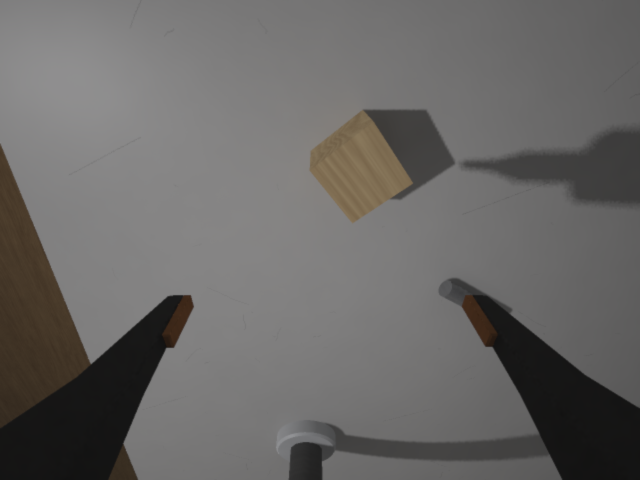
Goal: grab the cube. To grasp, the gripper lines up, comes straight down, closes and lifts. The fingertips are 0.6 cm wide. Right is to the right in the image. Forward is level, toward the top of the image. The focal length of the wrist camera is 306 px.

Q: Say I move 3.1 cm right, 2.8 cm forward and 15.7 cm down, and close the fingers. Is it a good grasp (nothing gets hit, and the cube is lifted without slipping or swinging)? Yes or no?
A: No

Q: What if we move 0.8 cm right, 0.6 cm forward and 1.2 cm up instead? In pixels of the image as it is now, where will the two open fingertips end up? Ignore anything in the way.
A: (201, 311) and (510, 311)

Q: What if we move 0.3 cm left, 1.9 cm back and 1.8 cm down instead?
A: (210, 305) and (428, 305)

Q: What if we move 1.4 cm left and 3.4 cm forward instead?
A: (117, 210) and (441, 212)
